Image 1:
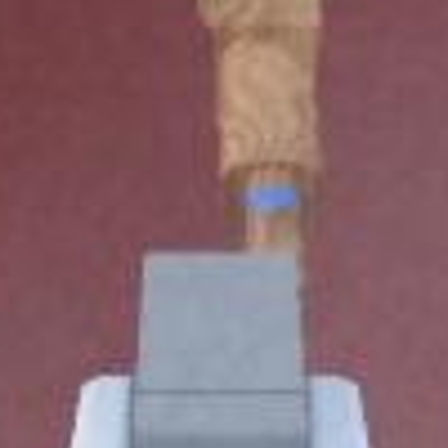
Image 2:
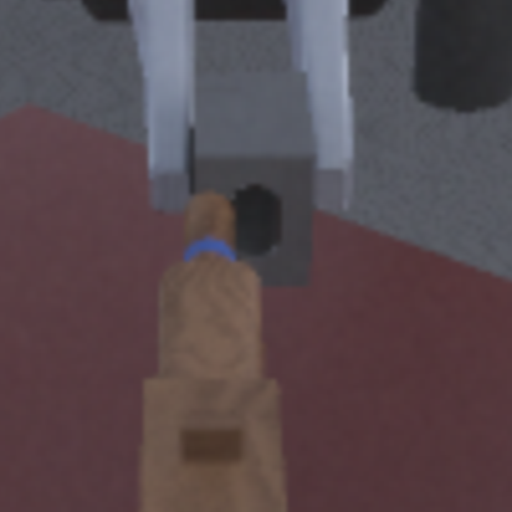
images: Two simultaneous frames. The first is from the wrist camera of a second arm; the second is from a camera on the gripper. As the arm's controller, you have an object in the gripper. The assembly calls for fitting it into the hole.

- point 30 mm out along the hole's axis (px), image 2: (260, 336)
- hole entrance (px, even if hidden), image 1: (220, 318)
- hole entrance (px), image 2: (254, 224)
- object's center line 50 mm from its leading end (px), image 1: (265, 84)
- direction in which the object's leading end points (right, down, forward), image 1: [0.00, 0.74, -0.68]
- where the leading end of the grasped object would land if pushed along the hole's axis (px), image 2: (208, 221)
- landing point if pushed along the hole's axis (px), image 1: (275, 314)
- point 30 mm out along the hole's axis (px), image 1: (220, 172)
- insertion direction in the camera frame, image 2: [-0.01, -0.73, 0.69]
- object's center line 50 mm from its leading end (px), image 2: (211, 429)
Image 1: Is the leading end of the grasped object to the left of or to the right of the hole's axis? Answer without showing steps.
right
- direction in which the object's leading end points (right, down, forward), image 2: [-0.01, -0.73, 0.69]
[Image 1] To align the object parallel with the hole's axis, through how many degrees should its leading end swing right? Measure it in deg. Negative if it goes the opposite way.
0.0
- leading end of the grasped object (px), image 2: (208, 225)
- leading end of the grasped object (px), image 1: (275, 307)
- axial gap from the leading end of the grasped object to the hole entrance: 1.4 mm
